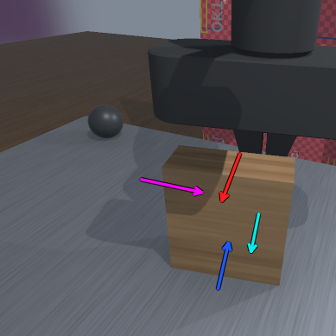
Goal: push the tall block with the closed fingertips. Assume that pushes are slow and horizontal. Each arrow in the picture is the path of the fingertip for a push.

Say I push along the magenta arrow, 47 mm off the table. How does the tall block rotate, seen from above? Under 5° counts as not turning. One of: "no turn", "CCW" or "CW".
no turn
